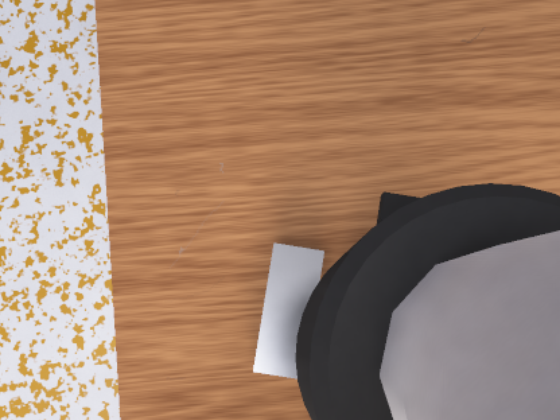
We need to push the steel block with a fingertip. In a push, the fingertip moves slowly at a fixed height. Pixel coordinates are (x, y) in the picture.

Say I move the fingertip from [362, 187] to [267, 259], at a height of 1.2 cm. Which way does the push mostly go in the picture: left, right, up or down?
left

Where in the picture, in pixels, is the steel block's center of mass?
[287, 311]

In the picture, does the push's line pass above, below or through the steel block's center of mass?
Above it

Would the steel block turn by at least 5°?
Yes
